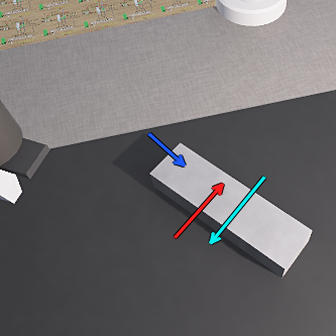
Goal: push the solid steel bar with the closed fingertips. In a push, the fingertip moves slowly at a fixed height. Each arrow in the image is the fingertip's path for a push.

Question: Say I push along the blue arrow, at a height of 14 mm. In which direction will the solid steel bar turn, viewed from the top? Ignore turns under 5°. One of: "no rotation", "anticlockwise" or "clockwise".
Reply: no rotation
